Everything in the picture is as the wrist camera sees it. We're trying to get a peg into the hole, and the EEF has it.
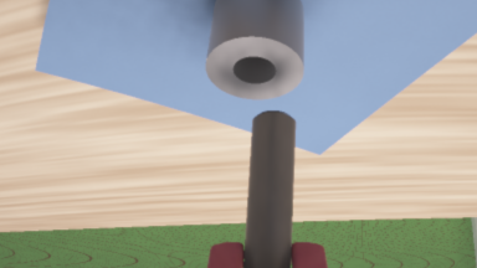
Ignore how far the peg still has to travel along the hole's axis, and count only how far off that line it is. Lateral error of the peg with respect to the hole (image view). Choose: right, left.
Right
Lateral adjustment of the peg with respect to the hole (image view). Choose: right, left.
Left
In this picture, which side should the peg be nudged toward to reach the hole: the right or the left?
It should be nudged toward the left.
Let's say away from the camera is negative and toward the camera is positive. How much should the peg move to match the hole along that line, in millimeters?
+1 mm
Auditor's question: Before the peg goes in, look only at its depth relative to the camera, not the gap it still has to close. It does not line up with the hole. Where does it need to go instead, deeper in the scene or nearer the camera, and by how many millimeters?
Nearer the camera, 1 mm
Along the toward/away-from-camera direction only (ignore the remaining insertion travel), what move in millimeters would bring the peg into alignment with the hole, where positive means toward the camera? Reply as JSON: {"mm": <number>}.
{"mm": 1}
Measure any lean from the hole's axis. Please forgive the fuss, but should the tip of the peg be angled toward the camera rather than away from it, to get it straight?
No
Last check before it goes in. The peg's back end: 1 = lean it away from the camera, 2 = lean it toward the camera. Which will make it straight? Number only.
2
